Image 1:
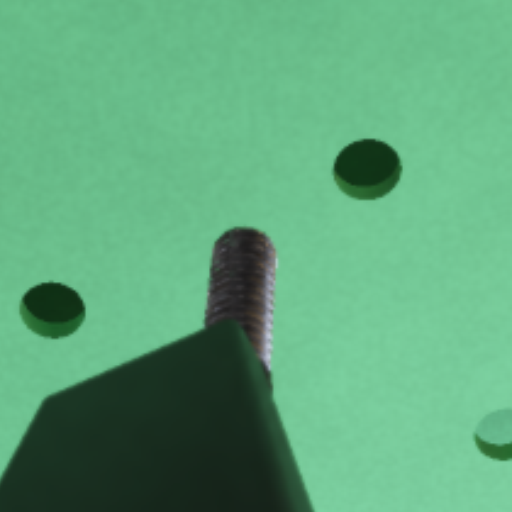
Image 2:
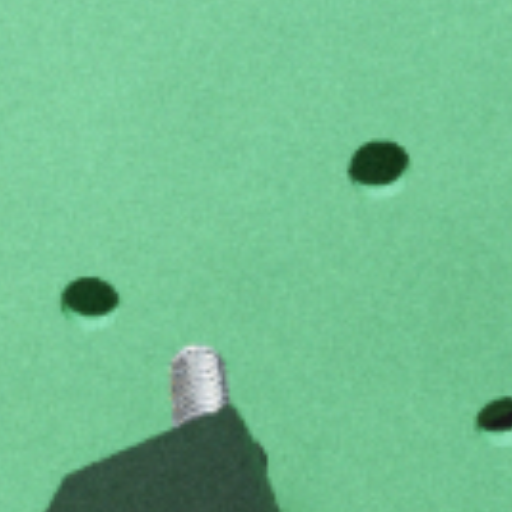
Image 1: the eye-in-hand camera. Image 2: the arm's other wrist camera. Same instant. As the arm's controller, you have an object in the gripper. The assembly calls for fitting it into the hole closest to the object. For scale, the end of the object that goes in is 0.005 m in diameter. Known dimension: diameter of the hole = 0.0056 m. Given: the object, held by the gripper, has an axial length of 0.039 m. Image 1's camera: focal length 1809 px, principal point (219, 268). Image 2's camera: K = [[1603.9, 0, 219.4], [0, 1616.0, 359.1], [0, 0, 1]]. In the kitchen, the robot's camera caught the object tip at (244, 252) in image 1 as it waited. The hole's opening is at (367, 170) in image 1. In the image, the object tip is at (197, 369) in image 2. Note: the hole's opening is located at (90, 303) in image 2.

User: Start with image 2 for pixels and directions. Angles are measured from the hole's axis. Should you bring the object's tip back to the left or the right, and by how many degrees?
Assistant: The right, 3.0°
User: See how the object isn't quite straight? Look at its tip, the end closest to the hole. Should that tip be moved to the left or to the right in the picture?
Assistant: Right
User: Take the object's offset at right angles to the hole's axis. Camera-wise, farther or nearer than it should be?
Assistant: Nearer
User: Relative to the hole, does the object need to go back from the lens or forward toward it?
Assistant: Back from the lens, 1.5 mm.
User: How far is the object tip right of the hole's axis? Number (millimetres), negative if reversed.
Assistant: 10.0
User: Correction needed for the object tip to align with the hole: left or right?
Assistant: Left
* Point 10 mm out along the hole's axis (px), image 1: (376, 228)
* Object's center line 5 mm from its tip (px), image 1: (241, 287)
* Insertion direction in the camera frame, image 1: [0.00, -0.50, 0.87]
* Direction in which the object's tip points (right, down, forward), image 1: [0.06, -0.52, 0.85]
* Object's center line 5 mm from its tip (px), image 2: (200, 397)
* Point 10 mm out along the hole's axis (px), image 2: (81, 357)
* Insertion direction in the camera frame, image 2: [0.00, -0.50, 0.87]
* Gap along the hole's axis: 12.8 mm
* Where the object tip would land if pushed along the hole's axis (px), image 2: (199, 299)
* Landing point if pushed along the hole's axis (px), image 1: (242, 175)
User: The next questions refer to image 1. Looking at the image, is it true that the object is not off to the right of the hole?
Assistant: Yes
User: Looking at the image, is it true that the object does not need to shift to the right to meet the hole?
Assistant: No
